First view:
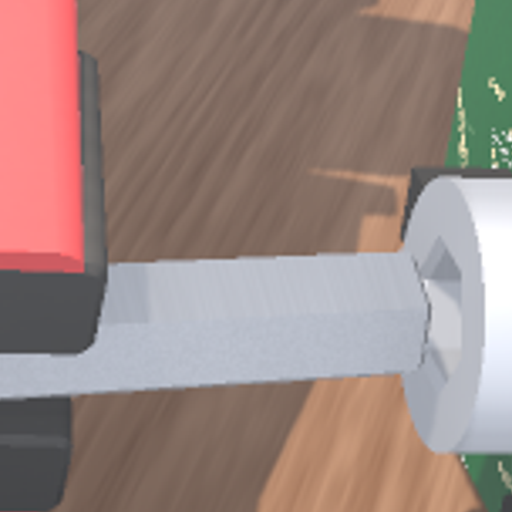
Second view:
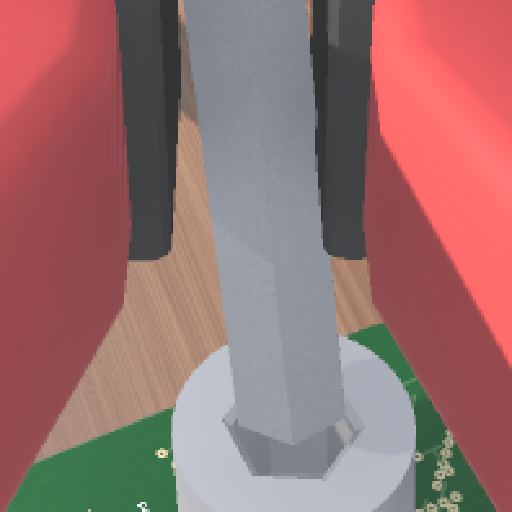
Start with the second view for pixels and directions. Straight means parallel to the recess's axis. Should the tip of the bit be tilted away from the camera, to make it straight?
Yes
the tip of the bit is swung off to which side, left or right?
right
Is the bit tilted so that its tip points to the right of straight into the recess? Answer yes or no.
yes
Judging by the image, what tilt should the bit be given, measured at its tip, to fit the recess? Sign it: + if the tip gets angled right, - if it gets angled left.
-3°
